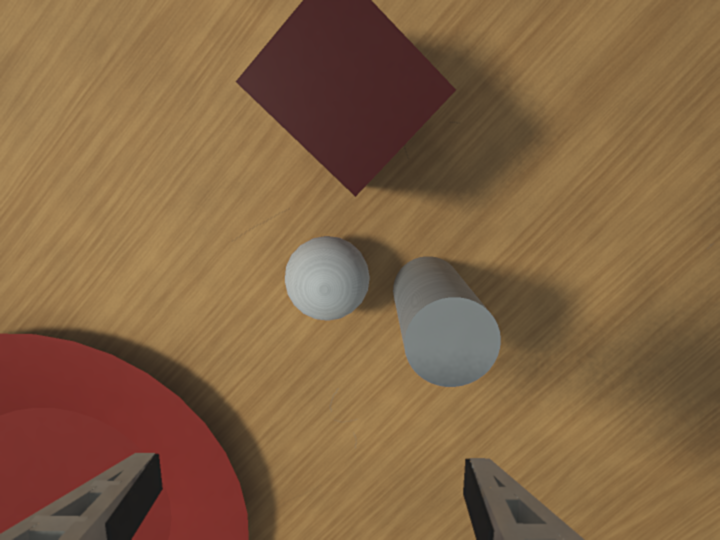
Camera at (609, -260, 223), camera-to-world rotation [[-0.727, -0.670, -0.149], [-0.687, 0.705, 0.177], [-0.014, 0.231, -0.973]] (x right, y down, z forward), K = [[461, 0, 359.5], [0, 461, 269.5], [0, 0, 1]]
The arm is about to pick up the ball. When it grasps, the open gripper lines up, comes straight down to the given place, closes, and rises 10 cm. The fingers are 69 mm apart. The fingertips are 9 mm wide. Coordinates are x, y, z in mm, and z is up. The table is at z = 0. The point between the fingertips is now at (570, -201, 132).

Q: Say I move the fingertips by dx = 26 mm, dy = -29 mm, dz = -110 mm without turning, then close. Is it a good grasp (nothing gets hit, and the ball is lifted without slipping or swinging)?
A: No

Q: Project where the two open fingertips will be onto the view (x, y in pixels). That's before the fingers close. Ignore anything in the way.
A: (263, 231) and (419, 233)

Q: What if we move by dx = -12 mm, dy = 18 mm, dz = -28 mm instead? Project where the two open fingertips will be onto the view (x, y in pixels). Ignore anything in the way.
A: (197, 470) and (428, 473)

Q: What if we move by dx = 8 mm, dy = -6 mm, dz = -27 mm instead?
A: (192, 376) and (439, 380)

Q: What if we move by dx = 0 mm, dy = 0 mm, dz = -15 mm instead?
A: (186, 432) and (451, 436)

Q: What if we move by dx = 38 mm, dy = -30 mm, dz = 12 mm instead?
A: (63, 282) and (450, 287)
